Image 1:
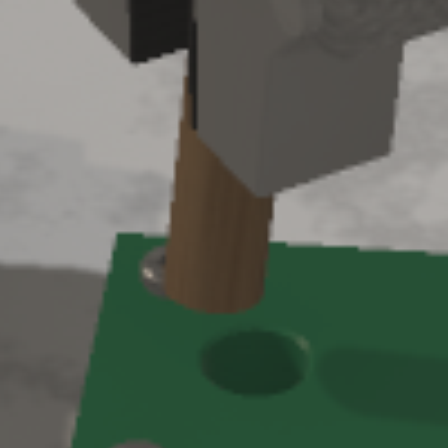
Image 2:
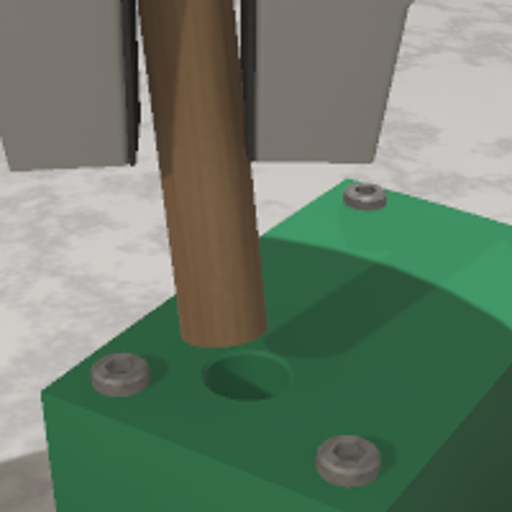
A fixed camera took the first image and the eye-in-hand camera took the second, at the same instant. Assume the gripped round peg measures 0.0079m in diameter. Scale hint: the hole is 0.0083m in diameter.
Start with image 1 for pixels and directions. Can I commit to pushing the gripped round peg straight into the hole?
Not yet. Swing the gripped round peg's back end 6.1 deg left and 9.7 deg to the near side, pivoting on its leading end. Move the gripped round peg 3.3 mm right and 0.8 mm to the near side. Then guide it straight in.
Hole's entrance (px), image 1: [256, 359]
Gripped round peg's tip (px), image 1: [213, 288]
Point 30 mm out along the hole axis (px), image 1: [255, 45]
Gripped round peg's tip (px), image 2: [224, 330]
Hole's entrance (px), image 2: [247, 374]
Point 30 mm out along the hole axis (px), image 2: [249, 76]
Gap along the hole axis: 6.5 mm
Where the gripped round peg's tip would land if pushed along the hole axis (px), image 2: [224, 389]
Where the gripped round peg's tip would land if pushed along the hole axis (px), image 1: [213, 353]

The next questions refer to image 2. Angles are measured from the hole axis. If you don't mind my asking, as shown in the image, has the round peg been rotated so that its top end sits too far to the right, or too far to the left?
Its top end sits 5.9° too far to the left.

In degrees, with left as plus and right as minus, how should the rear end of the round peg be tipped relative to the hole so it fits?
-5.9°

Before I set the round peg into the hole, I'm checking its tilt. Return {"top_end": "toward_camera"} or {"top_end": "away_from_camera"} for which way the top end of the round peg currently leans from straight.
{"top_end": "away_from_camera"}

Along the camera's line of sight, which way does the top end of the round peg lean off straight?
Away from the camera
